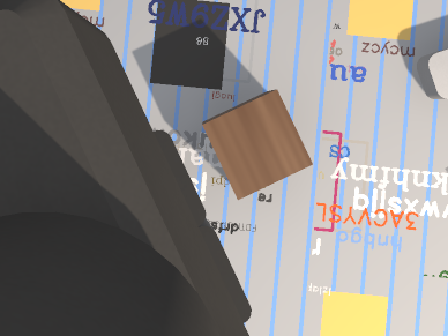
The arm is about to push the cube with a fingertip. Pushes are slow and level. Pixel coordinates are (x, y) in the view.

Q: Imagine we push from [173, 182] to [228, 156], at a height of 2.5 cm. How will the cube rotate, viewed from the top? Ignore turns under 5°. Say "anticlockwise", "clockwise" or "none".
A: none
